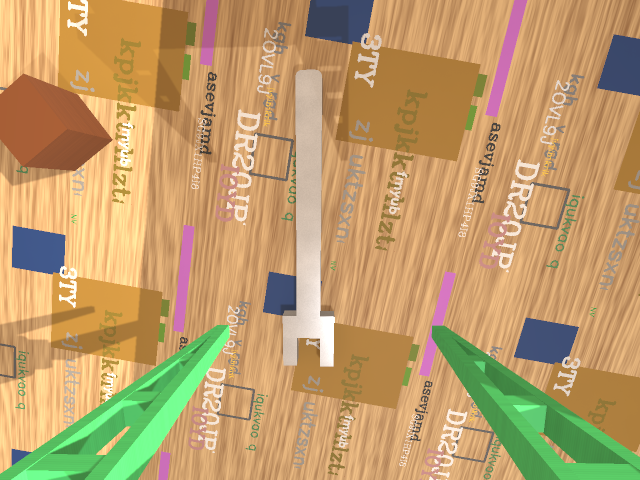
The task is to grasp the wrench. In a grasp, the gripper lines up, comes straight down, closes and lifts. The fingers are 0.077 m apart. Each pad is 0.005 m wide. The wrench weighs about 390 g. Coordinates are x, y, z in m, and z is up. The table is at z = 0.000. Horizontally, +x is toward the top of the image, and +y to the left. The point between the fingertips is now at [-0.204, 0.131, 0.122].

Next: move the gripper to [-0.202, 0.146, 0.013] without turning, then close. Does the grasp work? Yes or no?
No
